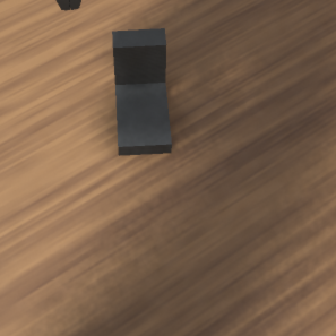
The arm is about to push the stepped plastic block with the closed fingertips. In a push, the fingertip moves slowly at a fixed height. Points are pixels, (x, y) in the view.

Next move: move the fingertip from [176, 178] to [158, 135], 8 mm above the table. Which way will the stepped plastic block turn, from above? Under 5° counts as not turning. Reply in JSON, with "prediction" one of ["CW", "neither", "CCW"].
{"prediction": "neither"}
